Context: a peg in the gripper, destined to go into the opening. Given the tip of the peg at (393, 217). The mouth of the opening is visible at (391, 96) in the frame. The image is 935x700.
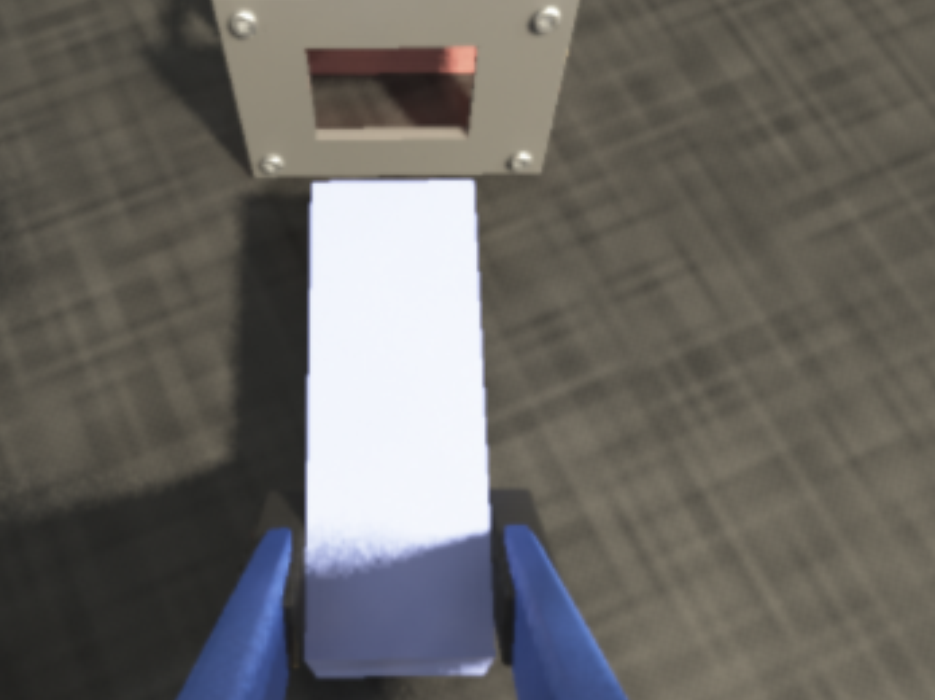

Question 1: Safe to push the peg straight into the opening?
Yes. It's lined up and straight, so guide it straight in.

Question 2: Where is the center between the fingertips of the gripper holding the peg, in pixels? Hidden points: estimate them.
(398, 520)

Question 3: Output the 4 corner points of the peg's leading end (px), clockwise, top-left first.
(312, 182), (473, 180), (465, 247), (322, 249)

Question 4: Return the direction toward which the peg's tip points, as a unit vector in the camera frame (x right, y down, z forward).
[-0.02, -0.96, 0.28]

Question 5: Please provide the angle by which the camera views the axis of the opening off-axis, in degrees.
46°

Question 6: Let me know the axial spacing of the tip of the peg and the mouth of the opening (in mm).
29.3 mm

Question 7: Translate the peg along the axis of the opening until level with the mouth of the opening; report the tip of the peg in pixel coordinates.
(391, 99)

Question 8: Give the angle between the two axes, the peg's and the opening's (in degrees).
0°
